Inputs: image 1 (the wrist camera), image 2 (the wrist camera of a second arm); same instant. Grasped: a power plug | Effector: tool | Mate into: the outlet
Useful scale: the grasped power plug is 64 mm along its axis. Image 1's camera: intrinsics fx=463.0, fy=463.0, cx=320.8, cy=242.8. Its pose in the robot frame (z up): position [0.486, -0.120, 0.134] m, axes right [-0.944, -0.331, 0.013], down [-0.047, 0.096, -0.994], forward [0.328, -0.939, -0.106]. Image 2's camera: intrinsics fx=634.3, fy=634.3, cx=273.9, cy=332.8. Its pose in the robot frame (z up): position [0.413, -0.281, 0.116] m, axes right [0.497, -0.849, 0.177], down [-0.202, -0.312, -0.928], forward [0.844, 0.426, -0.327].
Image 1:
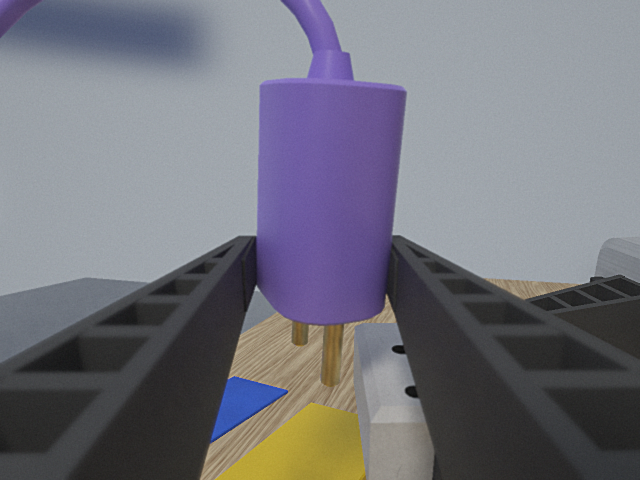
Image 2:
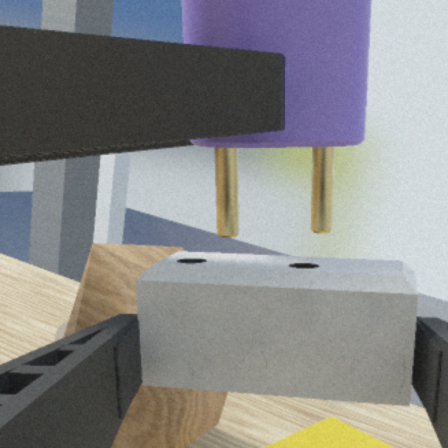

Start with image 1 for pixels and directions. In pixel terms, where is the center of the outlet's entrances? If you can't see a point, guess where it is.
(407, 368)
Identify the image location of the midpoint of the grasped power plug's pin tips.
(313, 361)
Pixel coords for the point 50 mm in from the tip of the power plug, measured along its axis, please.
(326, 152)
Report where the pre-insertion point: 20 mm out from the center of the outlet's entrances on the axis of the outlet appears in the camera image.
(412, 292)
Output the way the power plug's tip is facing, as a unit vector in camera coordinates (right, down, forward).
[-0.06, 0.96, 0.28]
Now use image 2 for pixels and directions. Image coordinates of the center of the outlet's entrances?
(247, 263)
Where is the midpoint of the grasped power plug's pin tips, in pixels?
(275, 234)
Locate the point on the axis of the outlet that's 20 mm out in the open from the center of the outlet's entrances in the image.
(246, 136)
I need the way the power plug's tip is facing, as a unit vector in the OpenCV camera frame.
[0.00, 0.94, 0.34]
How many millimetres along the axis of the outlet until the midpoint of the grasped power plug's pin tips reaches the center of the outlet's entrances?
1.8 mm
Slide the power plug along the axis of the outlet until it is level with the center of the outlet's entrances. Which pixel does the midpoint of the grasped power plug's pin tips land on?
(275, 242)
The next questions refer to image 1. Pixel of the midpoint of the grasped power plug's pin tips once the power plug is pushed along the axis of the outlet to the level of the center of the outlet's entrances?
(313, 367)
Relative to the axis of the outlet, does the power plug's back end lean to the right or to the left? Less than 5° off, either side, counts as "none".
none
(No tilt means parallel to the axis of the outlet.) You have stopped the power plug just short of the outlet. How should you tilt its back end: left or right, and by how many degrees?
Left, 3°
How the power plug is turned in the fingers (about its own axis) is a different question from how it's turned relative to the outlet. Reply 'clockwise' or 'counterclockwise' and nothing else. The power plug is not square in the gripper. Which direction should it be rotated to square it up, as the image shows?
clockwise
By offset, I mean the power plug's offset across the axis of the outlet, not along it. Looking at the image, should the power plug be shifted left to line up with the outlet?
No
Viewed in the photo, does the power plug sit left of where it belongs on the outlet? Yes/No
Yes
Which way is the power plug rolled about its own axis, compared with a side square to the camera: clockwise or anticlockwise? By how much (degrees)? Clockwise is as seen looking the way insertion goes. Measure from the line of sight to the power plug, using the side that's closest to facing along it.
Anticlockwise, 25°
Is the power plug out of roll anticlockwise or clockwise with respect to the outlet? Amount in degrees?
Anticlockwise, 23°
